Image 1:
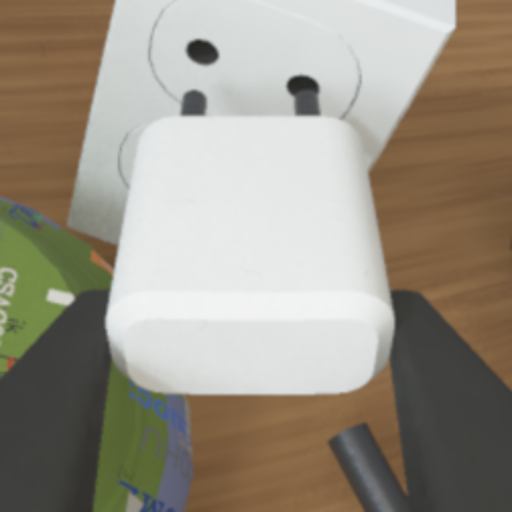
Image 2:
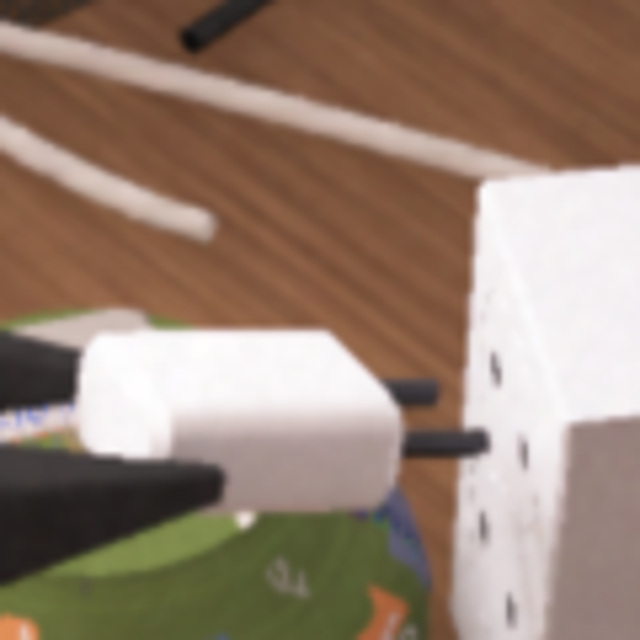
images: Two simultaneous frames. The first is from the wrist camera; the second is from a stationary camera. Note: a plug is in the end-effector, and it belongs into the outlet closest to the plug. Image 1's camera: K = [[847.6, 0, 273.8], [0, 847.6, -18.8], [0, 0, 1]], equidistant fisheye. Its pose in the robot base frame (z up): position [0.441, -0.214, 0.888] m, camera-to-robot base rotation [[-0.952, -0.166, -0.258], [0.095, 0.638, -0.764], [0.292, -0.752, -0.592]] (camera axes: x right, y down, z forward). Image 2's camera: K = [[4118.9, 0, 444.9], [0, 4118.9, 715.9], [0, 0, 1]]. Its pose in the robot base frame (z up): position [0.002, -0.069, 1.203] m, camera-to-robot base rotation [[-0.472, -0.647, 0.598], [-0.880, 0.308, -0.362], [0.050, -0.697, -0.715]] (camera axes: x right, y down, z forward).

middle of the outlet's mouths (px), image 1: (252, 70)
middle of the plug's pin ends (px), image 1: (250, 99)
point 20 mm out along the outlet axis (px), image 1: (229, 150)
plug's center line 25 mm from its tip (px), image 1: (250, 192)
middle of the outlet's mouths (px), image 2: (509, 410)
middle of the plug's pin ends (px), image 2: (461, 417)
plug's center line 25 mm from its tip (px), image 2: (310, 420)
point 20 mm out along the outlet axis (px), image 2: (381, 424)
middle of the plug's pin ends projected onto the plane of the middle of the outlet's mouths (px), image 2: (511, 411)
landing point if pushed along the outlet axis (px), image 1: (258, 69)
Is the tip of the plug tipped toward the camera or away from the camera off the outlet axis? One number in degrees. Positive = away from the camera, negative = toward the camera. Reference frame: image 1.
12
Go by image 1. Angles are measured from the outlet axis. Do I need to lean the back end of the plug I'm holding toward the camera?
No.
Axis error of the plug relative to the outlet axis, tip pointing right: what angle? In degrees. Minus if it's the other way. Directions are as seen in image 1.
-8
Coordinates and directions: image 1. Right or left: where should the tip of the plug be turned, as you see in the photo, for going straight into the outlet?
right
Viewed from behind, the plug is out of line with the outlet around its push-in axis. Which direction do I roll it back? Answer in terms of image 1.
Clockwise
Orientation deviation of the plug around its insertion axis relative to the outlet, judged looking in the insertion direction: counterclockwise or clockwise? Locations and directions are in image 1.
counterclockwise
